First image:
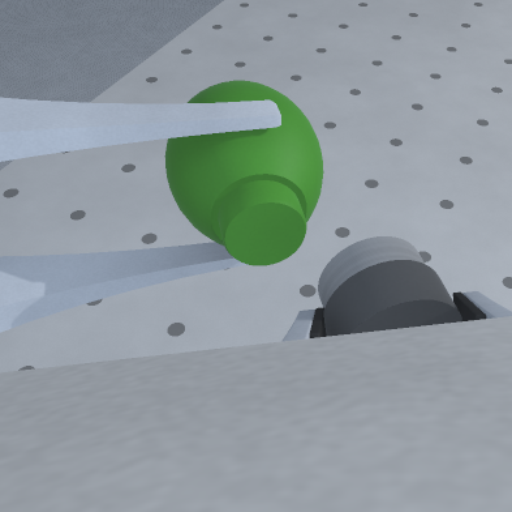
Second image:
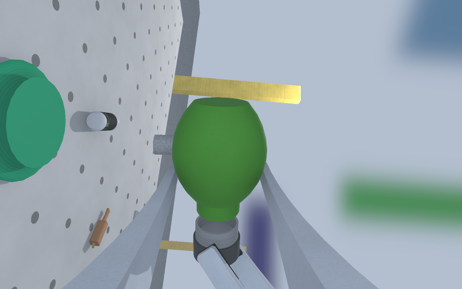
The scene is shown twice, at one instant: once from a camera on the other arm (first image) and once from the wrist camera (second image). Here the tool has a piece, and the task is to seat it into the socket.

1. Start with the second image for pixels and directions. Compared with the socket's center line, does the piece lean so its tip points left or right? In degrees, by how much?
1° left
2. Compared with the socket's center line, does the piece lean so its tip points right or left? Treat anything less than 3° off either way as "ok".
ok
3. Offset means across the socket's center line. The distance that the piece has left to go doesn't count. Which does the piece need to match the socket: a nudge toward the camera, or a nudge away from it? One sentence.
It needs a nudge away from the camera.
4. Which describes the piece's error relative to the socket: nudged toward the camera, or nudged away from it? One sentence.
It's nudged toward the camera.
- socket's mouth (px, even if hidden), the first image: (370, 278)
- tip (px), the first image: (266, 235)
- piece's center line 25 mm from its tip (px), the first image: (250, 184)
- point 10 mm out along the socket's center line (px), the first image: (359, 254)
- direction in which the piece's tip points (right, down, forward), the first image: [0.27, 0.69, -0.68]
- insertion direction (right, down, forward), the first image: [0.28, 0.68, -0.68]
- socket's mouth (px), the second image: (217, 221)
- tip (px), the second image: (218, 210)
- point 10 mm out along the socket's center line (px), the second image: (217, 208)
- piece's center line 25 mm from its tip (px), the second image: (219, 169)
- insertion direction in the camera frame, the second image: [-0.03, 0.95, 0.31]
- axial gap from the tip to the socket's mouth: 2.26 cm
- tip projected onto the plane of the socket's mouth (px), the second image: (217, 244)
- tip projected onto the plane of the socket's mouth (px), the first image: (282, 291)
